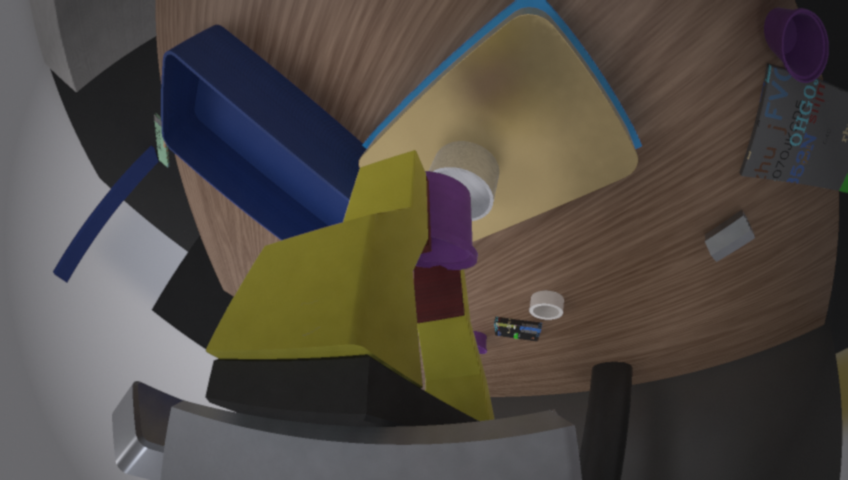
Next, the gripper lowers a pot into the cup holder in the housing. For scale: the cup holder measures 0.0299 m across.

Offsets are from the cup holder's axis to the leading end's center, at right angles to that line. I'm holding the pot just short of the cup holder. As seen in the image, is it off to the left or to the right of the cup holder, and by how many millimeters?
To the left, 9.1 mm

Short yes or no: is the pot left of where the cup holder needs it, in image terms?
Yes

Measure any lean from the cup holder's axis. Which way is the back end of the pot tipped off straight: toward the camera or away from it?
The back end is tipped away from the camera.

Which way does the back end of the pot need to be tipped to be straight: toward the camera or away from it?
The back end needs to be tipped toward the camera.

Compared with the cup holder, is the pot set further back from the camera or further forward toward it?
Further forward

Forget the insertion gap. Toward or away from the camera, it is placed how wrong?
Too much toward the camera

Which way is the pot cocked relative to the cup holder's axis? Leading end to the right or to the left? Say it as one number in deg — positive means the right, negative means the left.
-9

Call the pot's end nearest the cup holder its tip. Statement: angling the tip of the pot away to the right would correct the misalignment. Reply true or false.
true
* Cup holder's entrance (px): (456, 196)
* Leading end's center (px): (433, 191)
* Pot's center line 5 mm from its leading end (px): (430, 204)
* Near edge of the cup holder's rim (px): (466, 173)
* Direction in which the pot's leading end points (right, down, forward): [0.20, -0.93, 0.32]
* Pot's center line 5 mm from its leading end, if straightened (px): (428, 202)
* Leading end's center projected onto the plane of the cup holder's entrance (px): (451, 149)
